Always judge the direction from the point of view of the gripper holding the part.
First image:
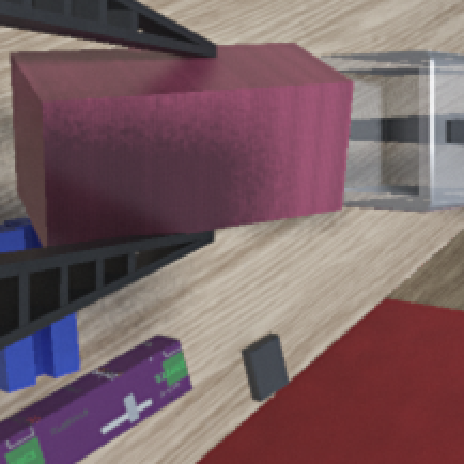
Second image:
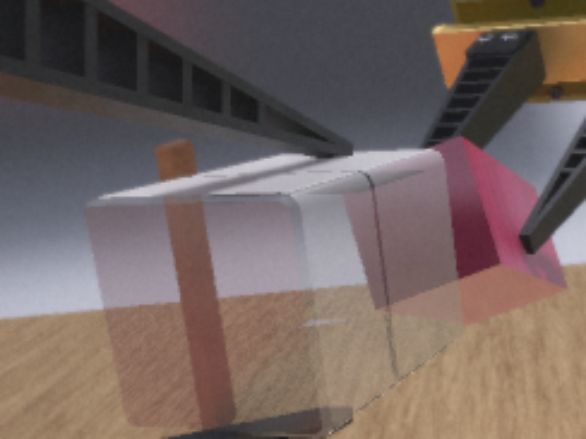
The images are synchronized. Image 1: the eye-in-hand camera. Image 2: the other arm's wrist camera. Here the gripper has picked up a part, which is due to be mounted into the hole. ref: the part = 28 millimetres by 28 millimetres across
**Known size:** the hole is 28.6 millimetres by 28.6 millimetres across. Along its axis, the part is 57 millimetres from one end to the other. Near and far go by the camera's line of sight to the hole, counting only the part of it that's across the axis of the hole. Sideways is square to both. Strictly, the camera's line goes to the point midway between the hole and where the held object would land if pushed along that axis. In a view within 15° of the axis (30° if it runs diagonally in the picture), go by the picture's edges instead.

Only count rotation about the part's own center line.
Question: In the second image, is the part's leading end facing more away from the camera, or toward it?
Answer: Toward
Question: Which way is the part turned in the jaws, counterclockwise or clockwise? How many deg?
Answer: 21° clockwise
